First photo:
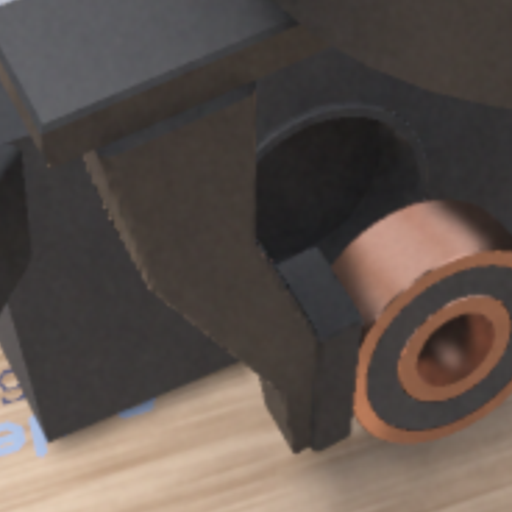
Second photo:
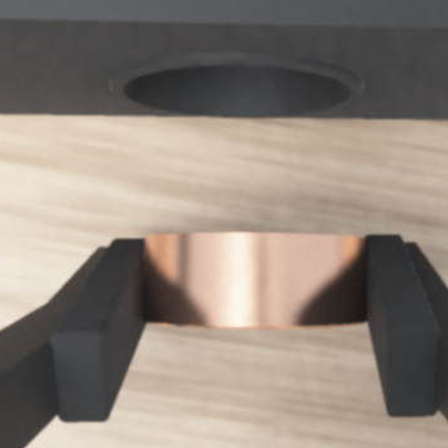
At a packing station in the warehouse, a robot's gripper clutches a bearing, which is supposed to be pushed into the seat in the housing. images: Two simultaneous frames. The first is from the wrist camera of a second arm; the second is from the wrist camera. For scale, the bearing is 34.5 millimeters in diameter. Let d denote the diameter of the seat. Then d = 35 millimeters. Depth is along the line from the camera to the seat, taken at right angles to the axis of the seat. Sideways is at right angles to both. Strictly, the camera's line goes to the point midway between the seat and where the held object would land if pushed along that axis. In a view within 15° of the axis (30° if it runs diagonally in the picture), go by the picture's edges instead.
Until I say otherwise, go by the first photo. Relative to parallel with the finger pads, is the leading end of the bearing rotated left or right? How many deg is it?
1° right
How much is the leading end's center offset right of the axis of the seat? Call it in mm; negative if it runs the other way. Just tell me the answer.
1.5
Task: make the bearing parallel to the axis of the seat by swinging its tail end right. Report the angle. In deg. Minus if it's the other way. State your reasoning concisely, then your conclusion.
Leading end at x=411, y=297
10 mm back along its center line: x=445, y=337
If it were straight, that would be at x=446, y=337
The difference has a component of 0.8 px left
At about 6.95 px/mm, that's 0.8 / 6.95 = 0.1 mm
Its tail end leans asin(0.1 / 10) = 1° that way, so its leading end points right
So: 1
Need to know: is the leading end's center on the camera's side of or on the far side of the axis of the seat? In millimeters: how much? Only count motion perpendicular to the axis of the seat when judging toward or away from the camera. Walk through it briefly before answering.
The first photo: leading end at x=411, y=297, seat at x=324, y=213
The second photo: leading end at x=256, y=238, seat at x=237, y=94
Let g be the gap along the axis, d the offset away from the first photo's camera, and s the offset to the right in the first photo
s ≈ 1.5 mm
In the first photo it looks 18.0 mm out along the axis: 0.7 g + 0.71 d = 18.0
In the second photo it looks 22.1 mm out along the axis: 0.98 g + 0.2 d - 0.1 s = 22.1
Solving: g = 21.9 mm, d = 3.7 mm
So: 3.7 mm to the far side
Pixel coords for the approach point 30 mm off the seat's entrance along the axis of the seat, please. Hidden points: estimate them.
x=420, y=324
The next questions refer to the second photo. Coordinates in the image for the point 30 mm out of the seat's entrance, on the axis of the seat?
x=237, y=289
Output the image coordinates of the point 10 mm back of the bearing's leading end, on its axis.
x=255, y=303
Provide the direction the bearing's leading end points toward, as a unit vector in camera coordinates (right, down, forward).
[0.01, -1.00, 0.05]
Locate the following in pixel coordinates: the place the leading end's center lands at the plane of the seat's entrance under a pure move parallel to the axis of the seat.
x=256, y=98
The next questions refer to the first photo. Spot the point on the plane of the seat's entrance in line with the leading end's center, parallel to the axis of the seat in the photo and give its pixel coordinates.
x=341, y=218
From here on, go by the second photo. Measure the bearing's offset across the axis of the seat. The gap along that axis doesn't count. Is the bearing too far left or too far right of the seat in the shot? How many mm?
Right, 2.9 mm
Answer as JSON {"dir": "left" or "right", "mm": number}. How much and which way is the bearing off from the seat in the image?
{"dir": "right", "mm": 2.9}
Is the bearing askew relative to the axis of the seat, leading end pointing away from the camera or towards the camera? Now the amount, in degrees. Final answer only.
0°
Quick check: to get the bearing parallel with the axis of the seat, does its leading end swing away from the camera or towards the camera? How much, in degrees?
0°
